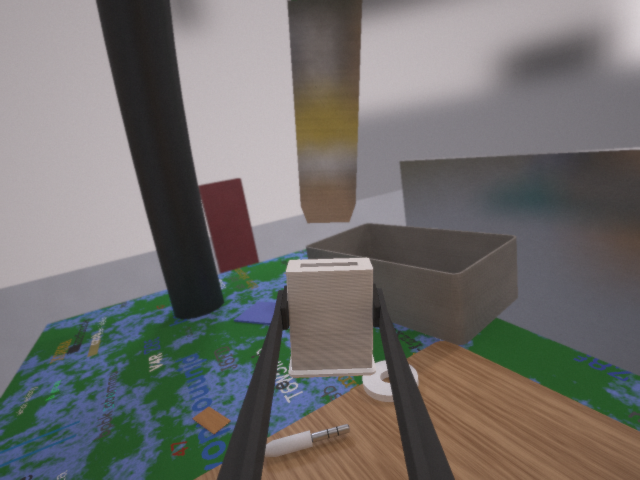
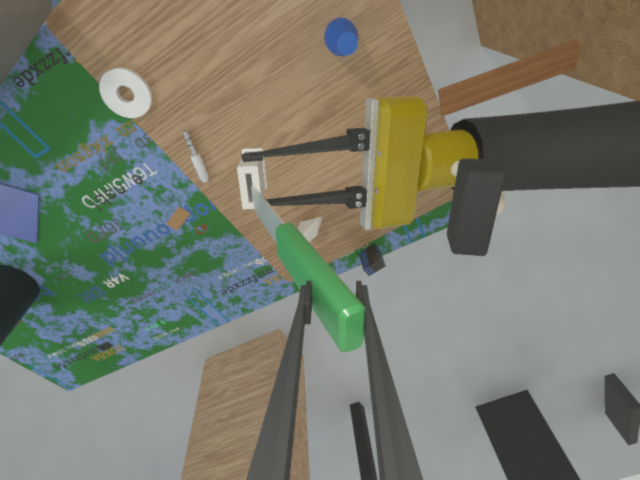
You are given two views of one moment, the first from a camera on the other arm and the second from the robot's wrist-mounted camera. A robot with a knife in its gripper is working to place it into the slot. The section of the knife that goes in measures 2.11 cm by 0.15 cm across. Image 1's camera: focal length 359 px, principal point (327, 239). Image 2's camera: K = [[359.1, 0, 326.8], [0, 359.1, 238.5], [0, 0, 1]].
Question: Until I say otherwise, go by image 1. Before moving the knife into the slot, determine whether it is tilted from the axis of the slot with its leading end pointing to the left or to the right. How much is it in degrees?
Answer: 1 degree left
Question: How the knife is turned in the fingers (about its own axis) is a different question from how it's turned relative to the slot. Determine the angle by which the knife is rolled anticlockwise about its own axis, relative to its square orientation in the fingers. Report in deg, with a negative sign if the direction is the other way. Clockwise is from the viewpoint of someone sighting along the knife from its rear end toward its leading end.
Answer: 0
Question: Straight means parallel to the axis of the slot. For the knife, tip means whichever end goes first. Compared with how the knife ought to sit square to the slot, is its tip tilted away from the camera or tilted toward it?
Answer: Away from the camera
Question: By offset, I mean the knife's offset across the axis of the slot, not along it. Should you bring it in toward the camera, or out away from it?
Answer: Out away from it
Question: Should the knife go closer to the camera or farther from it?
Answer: Farther
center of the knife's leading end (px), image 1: (328, 222)
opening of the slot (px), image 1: (329, 264)
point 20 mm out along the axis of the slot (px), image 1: (327, 217)
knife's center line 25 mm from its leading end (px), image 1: (327, 162)
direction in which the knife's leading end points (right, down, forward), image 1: [0.02, 0.83, 0.56]
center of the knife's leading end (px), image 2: (253, 197)
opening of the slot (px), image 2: (249, 188)
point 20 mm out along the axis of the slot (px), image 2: (247, 198)
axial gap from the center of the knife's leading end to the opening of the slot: 19 mm
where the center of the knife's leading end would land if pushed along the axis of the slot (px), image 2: (255, 188)
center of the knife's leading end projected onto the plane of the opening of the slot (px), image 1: (329, 267)
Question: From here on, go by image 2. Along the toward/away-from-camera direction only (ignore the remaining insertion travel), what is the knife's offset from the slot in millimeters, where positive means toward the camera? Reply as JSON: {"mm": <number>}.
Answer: {"mm": 1}
